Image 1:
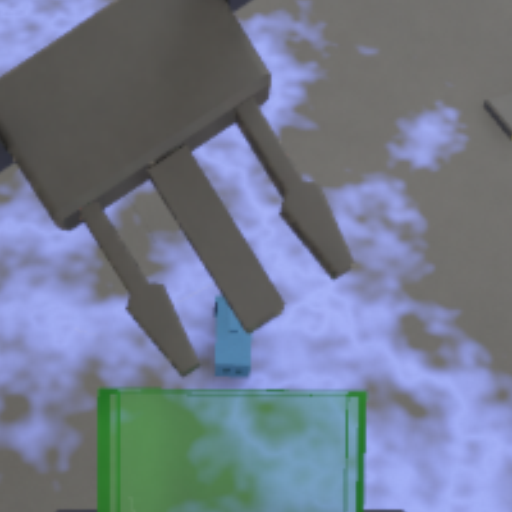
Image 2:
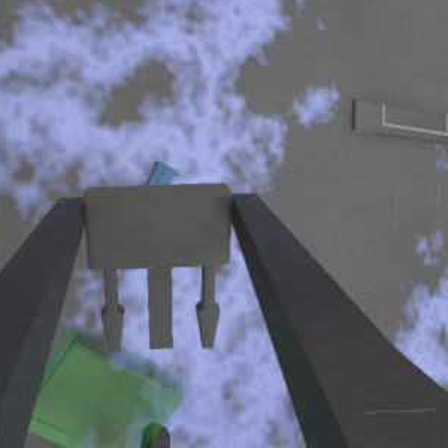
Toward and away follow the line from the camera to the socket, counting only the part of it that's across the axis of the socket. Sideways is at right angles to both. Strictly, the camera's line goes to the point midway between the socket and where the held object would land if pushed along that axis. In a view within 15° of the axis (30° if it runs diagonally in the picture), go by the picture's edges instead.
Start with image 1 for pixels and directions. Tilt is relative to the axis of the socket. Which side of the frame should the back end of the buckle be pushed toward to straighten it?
Right
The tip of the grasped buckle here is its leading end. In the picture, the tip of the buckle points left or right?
right
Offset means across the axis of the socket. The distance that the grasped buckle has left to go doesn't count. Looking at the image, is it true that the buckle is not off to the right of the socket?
No
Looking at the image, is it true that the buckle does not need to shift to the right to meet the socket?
Yes
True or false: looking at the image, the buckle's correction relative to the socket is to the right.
False
